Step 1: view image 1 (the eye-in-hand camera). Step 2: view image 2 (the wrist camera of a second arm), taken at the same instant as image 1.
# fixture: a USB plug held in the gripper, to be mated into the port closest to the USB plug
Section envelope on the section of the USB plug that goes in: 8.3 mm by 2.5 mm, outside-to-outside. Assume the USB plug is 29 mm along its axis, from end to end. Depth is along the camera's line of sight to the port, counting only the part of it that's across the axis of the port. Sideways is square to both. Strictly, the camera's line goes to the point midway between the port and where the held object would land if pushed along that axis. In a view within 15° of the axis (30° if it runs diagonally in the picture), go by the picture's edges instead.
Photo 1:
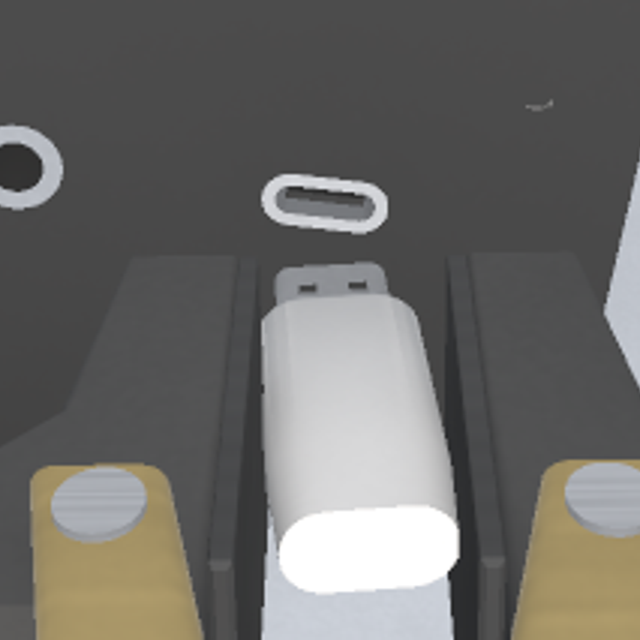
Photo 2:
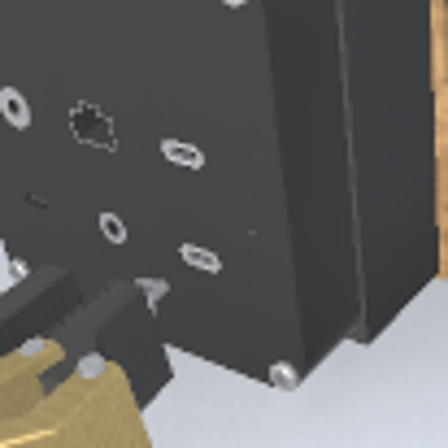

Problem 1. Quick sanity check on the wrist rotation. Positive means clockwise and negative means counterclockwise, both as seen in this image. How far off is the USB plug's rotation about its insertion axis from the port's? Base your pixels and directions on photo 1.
-8°

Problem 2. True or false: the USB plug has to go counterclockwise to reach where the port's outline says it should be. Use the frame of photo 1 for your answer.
False.

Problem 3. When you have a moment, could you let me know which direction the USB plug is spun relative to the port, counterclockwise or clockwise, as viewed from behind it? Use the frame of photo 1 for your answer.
Counterclockwise

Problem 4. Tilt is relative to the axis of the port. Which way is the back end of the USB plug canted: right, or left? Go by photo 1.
It's canted right.

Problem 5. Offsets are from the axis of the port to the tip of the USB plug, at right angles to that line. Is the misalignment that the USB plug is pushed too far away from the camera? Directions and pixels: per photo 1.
No

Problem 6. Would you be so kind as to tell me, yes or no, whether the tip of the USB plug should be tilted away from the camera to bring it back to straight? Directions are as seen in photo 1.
No

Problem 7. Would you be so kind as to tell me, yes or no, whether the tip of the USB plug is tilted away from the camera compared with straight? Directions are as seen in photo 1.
Yes
